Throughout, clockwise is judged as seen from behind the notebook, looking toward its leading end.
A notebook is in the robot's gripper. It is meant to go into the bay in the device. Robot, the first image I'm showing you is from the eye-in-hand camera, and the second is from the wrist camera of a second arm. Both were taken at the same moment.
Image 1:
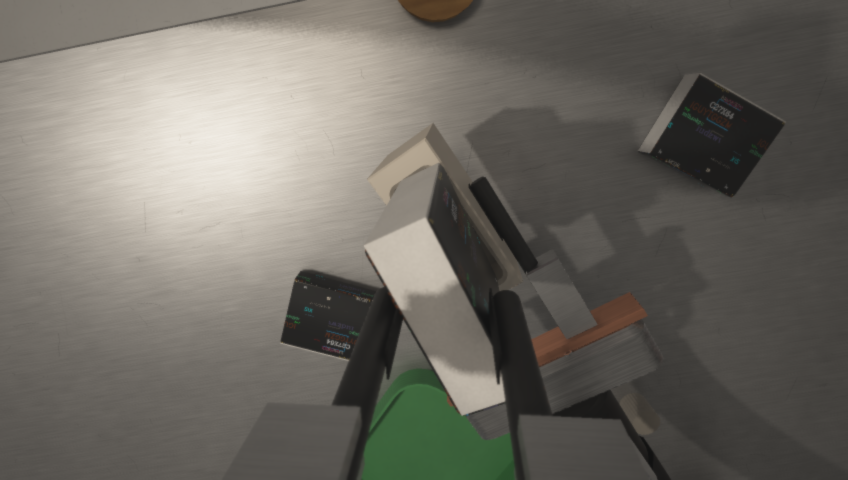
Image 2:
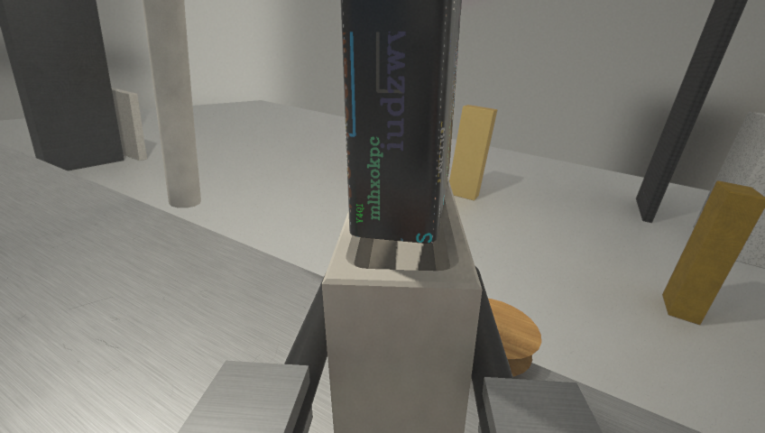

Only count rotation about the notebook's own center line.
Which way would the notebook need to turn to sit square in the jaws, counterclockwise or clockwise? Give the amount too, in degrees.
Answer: clockwise, 26°
